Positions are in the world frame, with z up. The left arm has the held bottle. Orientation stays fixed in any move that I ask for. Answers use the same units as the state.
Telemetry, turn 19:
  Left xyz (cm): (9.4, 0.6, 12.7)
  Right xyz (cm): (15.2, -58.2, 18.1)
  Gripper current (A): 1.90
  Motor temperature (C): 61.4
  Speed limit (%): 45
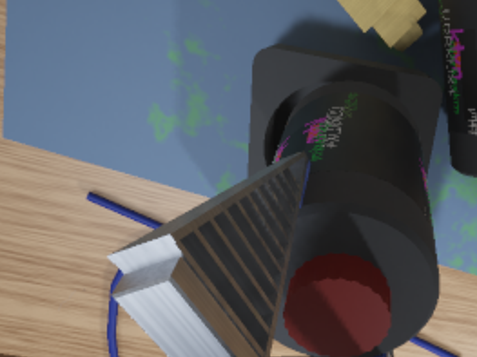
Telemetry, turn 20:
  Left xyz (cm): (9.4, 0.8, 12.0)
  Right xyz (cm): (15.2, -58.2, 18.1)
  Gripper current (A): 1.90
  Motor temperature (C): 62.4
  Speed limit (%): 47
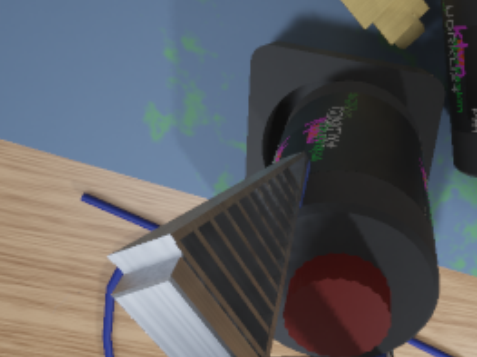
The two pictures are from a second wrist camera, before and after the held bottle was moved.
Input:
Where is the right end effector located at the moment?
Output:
(15.2, -58.2, 18.1)
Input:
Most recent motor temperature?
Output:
62.4 C
